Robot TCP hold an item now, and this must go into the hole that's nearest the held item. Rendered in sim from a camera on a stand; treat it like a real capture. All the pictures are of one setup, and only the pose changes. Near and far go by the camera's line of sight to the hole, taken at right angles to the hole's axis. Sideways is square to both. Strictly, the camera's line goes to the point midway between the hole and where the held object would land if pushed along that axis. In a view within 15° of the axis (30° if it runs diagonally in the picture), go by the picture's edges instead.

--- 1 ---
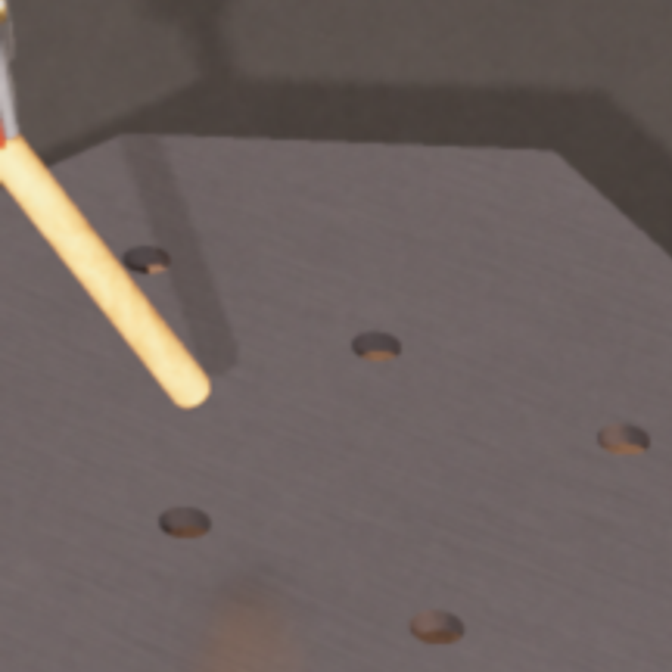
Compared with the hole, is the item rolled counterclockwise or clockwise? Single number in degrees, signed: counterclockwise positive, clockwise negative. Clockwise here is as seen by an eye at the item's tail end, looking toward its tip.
-26

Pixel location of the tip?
[191, 389]

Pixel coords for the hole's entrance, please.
[184, 522]

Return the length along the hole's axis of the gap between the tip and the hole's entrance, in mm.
19 mm

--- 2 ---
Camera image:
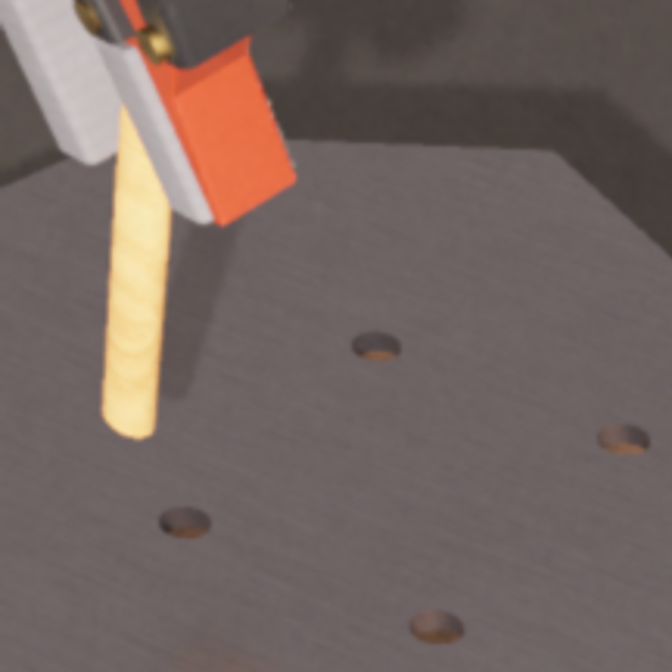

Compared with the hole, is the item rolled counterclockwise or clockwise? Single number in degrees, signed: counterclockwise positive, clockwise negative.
-2

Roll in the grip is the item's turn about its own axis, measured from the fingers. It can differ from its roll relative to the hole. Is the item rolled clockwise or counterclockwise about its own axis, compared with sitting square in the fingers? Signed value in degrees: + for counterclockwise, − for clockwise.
+17

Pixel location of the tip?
[128, 417]

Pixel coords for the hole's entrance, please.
[184, 522]

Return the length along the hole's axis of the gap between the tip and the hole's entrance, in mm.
23 mm

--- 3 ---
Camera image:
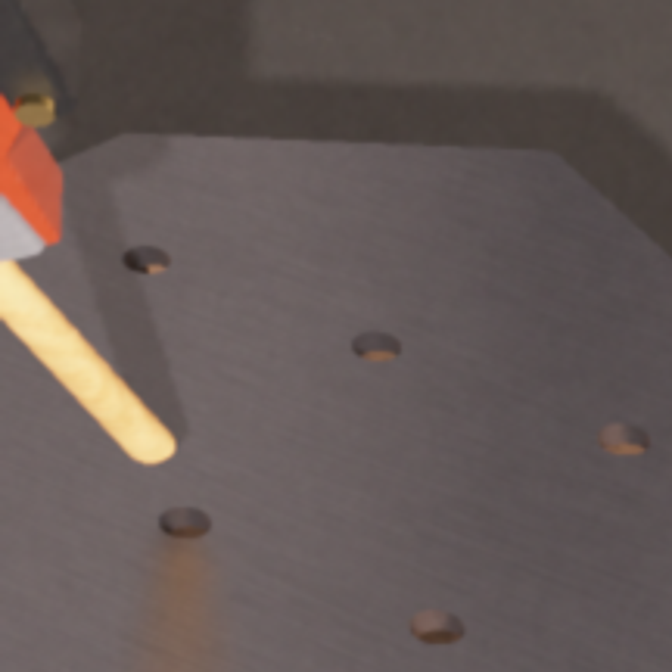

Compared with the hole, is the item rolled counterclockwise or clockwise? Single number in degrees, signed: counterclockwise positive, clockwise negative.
+8

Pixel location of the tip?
[151, 445]

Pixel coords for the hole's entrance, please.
[184, 522]

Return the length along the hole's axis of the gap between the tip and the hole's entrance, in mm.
9 mm

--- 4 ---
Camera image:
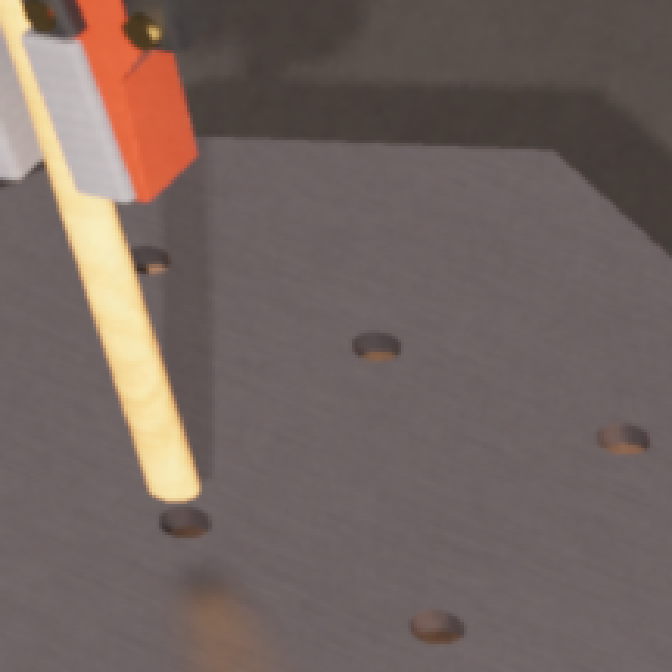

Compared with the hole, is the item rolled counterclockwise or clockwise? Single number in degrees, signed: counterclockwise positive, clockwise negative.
+6

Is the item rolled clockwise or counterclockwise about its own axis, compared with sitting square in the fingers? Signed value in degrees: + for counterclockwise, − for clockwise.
0

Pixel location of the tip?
[174, 487]

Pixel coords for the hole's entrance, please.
[184, 522]

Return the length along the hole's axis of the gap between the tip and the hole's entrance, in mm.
9 mm

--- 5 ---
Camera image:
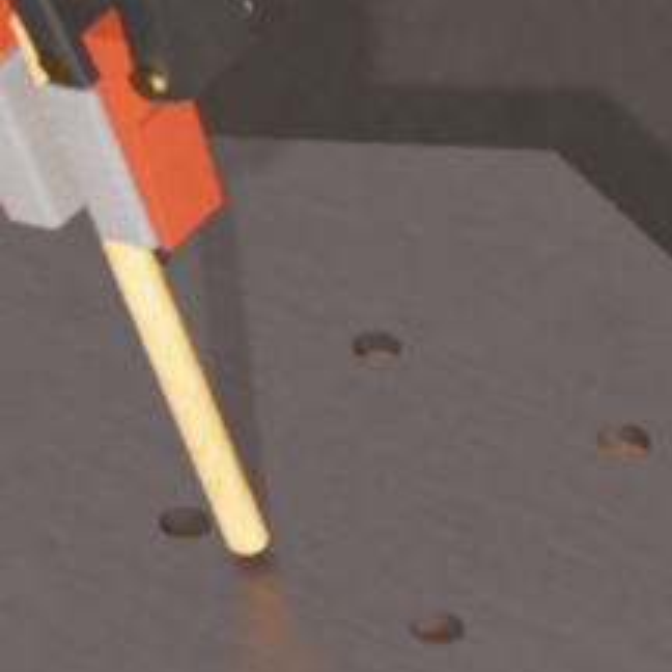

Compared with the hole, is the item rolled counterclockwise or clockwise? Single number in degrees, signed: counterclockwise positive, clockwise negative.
-26

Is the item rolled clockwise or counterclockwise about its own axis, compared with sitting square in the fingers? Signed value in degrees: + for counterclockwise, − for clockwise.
-28

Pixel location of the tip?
[247, 538]

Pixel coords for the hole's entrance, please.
[184, 522]

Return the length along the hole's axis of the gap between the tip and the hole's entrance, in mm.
2 mm

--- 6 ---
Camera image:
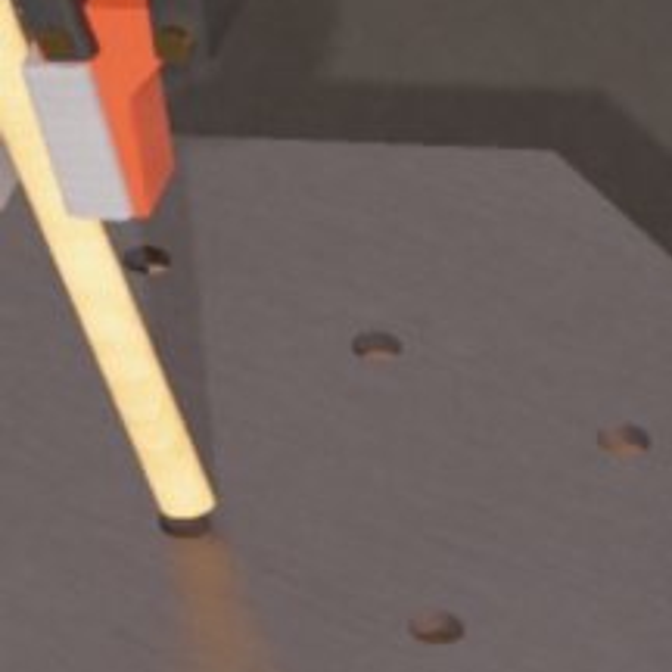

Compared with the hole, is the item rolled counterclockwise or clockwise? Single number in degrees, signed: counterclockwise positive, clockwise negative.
+23

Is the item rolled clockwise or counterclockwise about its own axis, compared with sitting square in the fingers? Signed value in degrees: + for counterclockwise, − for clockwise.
0

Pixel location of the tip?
[188, 504]

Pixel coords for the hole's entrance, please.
[184, 522]

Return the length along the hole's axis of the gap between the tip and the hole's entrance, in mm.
2 mm

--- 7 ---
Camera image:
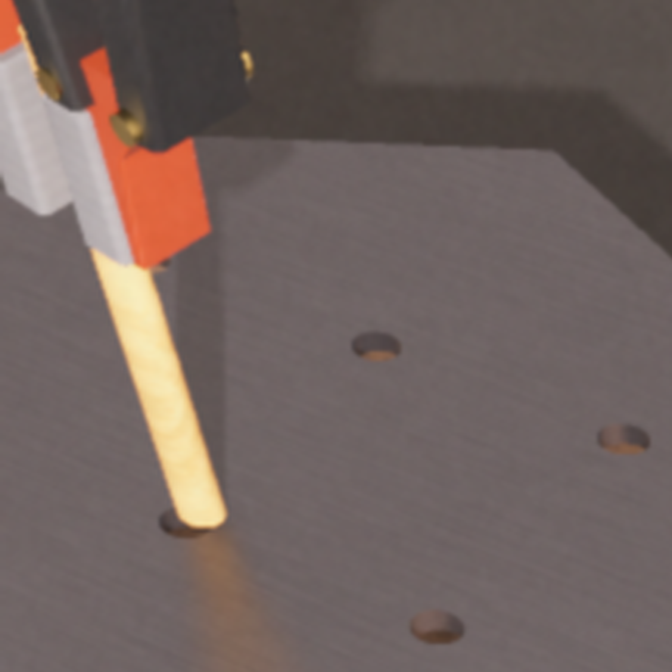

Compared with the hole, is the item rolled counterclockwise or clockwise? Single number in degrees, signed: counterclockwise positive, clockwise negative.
-2

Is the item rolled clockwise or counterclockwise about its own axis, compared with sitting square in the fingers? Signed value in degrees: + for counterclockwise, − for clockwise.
+9

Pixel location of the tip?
[201, 512]

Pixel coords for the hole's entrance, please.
[184, 522]

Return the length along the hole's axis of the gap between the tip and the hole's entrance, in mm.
1 mm
